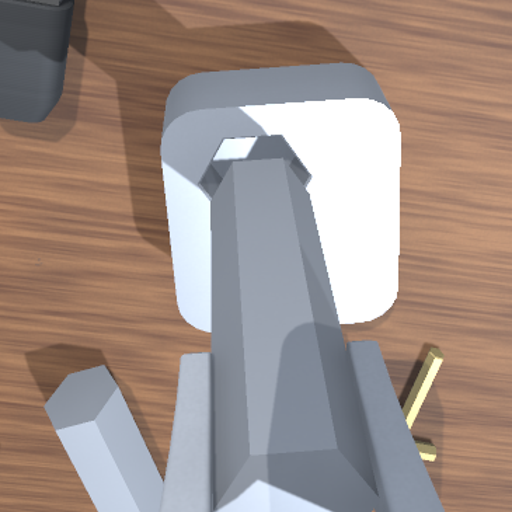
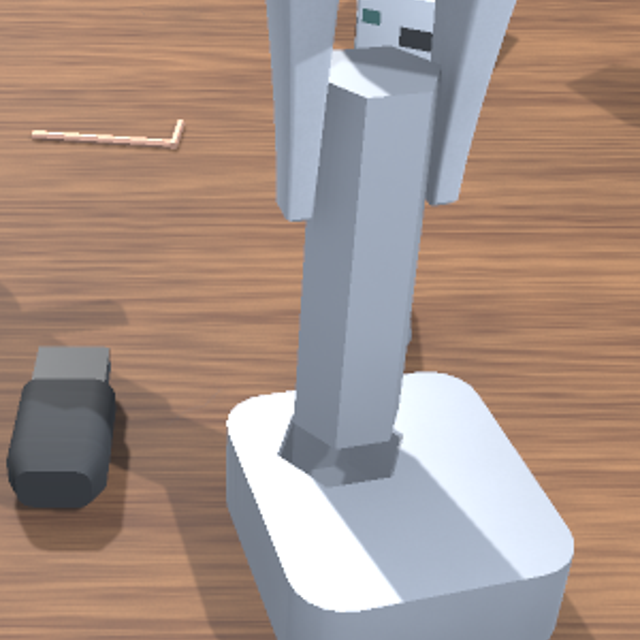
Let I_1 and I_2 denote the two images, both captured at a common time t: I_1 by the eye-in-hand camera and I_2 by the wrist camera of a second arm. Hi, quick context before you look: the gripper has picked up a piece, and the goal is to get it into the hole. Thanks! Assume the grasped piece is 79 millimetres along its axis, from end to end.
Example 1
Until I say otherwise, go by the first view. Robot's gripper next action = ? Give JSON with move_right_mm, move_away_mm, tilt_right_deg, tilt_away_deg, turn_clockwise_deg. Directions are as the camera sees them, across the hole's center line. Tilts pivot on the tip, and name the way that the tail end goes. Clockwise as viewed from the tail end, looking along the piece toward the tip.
{"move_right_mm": -0.8, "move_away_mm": 0.3, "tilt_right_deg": 0, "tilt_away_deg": 0, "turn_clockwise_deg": 0}
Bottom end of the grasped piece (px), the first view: (260,197)
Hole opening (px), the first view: (255,180)
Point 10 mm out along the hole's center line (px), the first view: (257,203)
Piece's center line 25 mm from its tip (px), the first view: (267,263)
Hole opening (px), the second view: (341,444)
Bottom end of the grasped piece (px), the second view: (346,414)
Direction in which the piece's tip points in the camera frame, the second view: [-0.02, 0.79, 0.61]
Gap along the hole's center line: 8.1 mm
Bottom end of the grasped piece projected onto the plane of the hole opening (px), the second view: (344,443)
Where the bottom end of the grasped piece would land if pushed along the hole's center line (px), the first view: (258,179)
